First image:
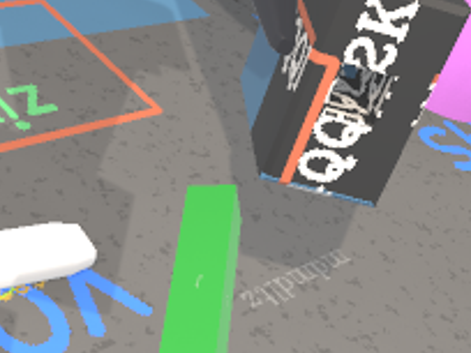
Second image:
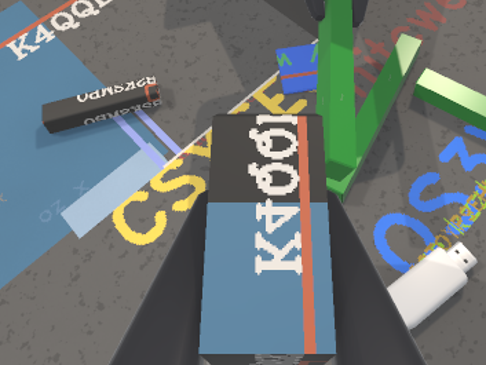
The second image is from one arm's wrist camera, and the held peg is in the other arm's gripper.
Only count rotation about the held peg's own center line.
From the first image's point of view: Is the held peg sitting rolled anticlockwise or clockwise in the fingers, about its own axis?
Anticlockwise
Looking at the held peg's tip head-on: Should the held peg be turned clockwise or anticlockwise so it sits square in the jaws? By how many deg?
Anticlockwise, 9 degrees
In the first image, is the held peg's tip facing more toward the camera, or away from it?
Away
